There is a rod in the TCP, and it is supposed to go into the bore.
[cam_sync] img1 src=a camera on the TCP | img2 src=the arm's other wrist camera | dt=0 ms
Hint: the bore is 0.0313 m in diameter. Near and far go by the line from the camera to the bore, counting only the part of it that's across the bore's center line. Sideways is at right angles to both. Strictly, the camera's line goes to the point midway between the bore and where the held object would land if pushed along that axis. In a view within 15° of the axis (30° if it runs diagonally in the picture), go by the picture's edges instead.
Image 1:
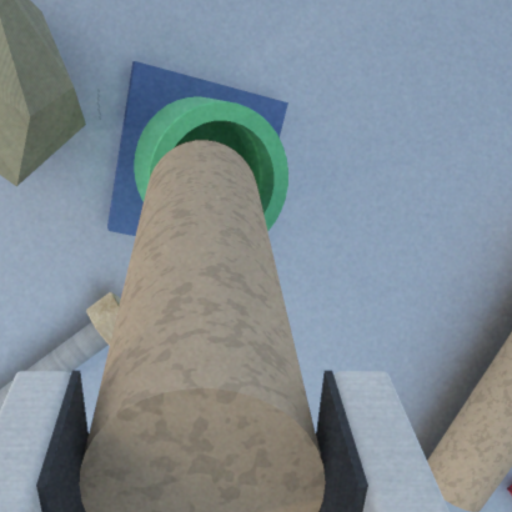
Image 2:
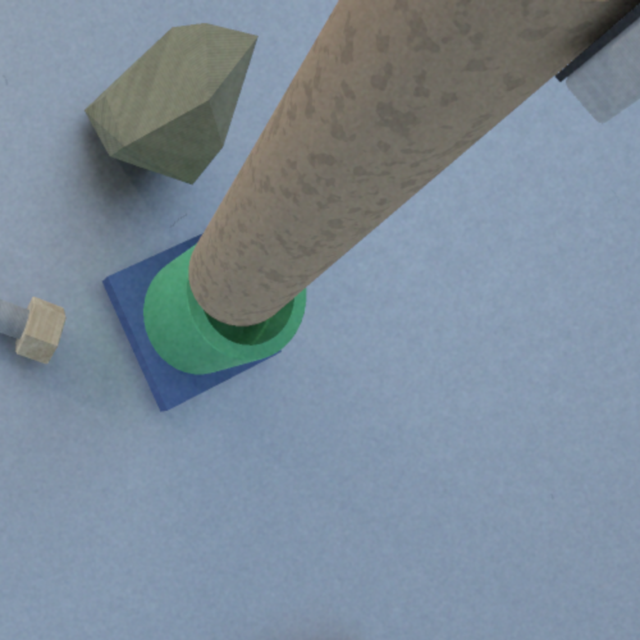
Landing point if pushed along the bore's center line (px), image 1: [197, 196]
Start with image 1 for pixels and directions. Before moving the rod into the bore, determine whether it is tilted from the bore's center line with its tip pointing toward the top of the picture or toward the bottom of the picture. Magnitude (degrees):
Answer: Up, 7°
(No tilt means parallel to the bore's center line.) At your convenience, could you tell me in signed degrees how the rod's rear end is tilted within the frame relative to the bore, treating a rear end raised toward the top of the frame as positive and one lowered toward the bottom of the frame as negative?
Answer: -7°
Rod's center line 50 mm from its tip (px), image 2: [313, 187]
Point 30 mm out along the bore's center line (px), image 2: [309, 262]
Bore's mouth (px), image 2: [248, 291]
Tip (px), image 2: [240, 273]
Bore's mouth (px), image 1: [219, 183]
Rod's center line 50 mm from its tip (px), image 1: [202, 273]
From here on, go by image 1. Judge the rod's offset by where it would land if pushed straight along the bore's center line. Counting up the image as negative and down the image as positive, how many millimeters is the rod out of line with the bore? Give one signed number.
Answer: +3.1 mm
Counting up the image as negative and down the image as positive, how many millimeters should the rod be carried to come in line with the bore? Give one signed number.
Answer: -3.1 mm
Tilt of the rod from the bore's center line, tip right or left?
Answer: Right
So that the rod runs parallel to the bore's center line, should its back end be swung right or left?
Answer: Right
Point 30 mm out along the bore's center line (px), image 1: [247, 202]
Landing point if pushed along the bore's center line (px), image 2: [228, 280]
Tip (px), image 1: [202, 200]
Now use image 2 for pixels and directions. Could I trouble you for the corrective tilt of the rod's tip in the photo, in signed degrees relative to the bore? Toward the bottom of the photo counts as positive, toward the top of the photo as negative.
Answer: -10°
